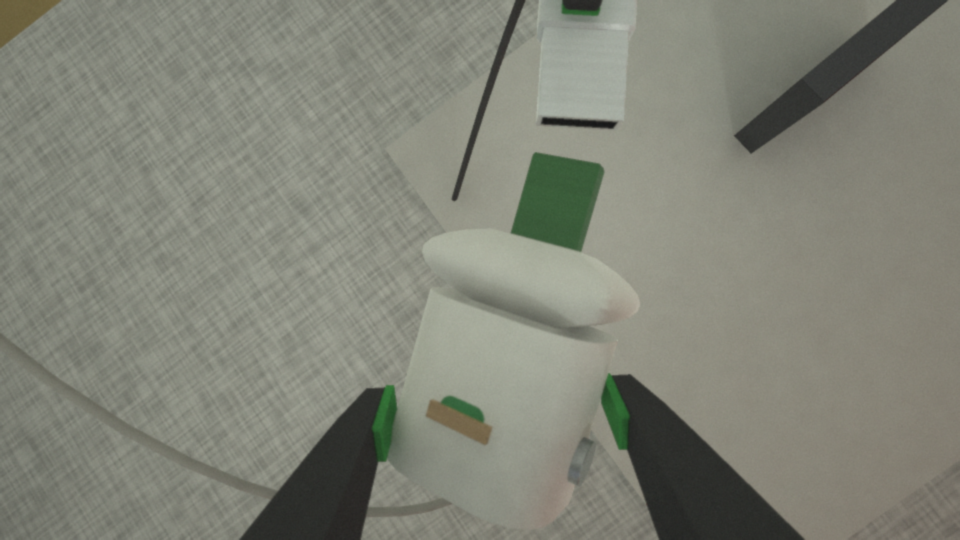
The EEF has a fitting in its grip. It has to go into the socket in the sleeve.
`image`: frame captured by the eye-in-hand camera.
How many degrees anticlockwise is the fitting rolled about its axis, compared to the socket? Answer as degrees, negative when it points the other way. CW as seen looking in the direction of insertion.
25

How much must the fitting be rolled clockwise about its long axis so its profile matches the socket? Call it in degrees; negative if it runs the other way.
25

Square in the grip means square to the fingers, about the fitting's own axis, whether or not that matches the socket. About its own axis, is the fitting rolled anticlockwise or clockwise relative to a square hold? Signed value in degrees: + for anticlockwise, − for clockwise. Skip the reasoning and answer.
27

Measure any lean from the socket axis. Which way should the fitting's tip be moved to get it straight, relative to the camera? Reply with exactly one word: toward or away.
away

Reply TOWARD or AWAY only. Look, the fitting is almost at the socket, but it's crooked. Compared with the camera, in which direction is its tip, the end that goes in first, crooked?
TOWARD

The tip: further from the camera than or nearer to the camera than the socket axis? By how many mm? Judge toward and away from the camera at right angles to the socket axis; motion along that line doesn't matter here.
Nearer, 5 mm
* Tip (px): (569, 159)
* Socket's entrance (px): (578, 123)
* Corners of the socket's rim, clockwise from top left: (542, 116), (618, 121), (613, 129), (540, 124)
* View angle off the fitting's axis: 79 degrees
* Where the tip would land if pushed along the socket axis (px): (571, 117)
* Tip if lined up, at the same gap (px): (575, 164)
